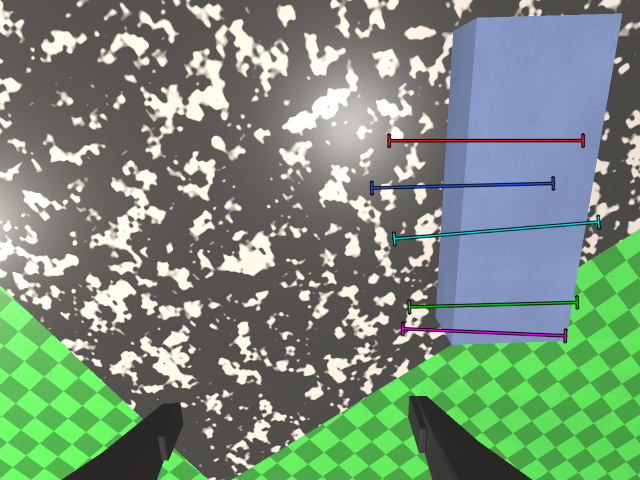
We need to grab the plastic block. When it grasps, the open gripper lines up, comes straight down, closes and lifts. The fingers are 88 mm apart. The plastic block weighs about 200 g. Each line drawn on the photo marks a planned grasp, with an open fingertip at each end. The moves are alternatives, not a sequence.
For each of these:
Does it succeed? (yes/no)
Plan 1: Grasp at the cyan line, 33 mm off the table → no
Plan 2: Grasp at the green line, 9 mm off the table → yes
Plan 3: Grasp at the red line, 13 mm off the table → yes
